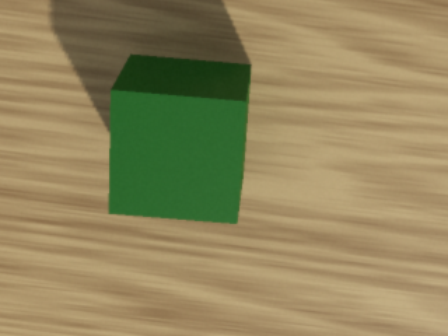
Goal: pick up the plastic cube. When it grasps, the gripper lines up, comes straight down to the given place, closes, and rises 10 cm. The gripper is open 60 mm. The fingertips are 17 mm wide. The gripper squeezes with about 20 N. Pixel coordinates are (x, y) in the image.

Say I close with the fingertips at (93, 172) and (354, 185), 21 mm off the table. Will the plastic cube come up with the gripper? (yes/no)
yes
